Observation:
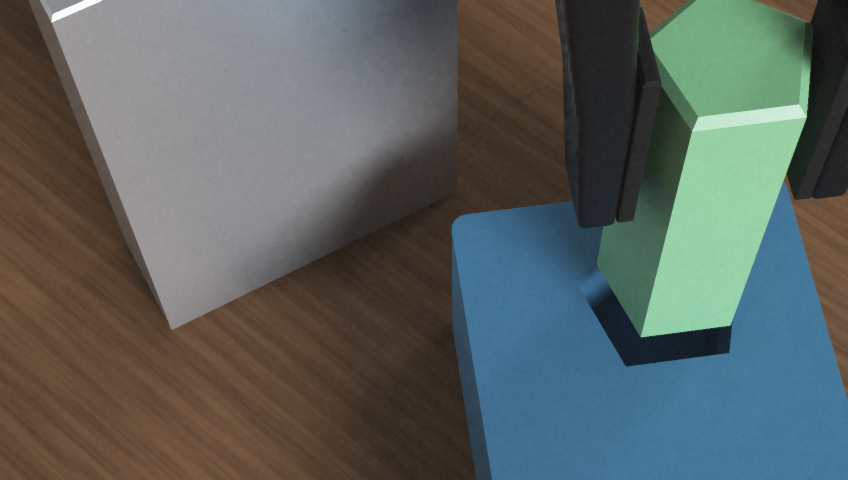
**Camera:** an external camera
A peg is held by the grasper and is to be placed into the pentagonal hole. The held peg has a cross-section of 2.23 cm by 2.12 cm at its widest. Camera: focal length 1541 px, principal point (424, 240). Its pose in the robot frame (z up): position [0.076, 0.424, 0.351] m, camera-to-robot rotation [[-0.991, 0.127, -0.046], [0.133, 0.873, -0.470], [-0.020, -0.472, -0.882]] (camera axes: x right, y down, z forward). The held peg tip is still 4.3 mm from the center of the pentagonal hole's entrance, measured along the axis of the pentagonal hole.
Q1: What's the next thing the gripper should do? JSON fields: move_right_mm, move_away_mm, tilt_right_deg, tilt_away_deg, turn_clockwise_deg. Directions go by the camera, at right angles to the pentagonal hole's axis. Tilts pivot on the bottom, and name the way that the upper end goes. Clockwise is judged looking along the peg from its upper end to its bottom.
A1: {"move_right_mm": -0.7, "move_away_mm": -0.9, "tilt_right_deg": 0, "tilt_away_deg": 0, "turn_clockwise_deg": 0}

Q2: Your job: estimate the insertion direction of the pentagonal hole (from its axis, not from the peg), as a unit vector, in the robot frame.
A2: [0.00, 0.00, -1.00]

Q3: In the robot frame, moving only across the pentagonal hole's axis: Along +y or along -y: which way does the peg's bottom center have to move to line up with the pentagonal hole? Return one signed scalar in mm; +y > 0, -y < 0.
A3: 1

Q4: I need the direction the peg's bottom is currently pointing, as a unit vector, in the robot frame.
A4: [0.00, 0.00, -1.00]
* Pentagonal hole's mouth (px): (662, 295)
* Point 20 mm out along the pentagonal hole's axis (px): (678, 234)
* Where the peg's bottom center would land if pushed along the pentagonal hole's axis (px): (668, 291)
